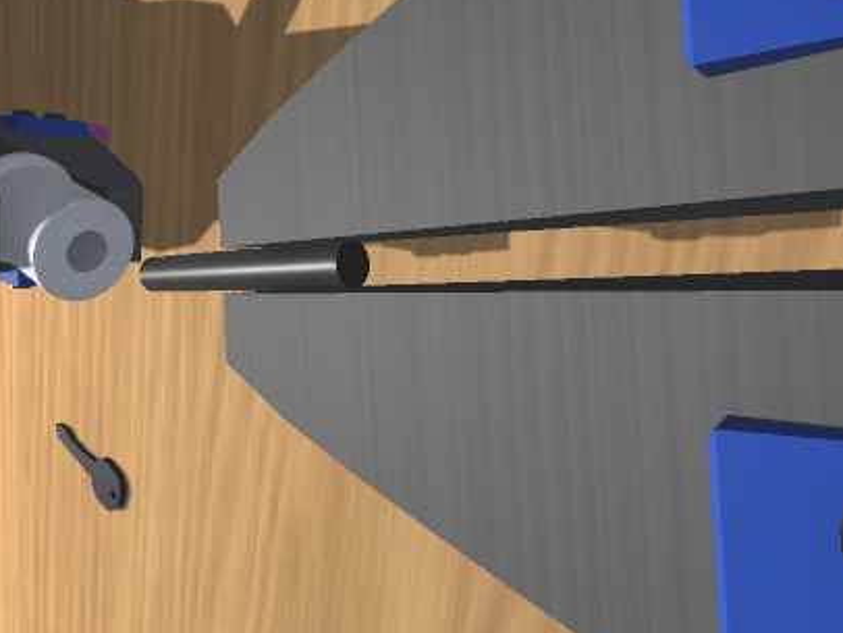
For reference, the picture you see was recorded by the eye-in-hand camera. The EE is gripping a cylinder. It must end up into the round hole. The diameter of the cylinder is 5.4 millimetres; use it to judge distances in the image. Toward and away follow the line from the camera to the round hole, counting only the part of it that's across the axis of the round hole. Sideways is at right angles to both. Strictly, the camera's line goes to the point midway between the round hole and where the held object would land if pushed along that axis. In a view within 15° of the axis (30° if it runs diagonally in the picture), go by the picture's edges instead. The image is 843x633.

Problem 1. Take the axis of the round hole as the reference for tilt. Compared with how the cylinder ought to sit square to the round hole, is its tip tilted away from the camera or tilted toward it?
Away from the camera

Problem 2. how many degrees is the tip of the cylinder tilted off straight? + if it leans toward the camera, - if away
-15°

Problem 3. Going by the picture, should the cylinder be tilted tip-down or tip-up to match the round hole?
tip-up

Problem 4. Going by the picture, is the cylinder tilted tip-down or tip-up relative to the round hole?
tip-down

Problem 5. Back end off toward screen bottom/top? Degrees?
Toward screen top, 17°

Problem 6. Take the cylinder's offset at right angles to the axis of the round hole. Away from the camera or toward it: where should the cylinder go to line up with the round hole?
Toward it

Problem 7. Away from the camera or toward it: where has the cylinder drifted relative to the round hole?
Away from it
